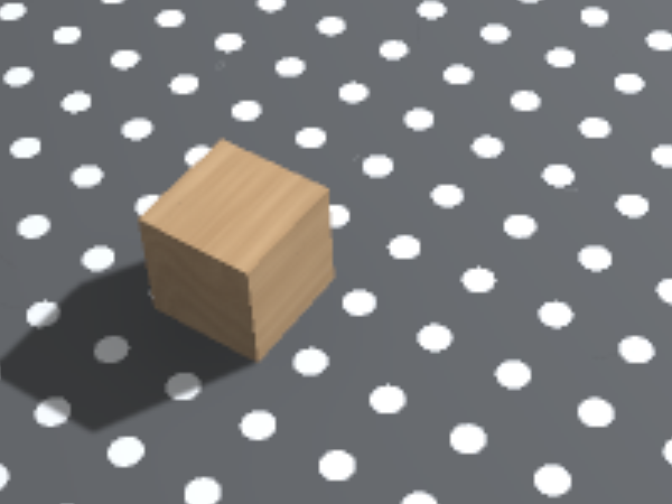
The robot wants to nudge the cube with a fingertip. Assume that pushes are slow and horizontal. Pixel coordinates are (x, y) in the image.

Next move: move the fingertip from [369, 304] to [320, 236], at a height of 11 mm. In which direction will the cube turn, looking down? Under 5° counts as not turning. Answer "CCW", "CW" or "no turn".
CCW
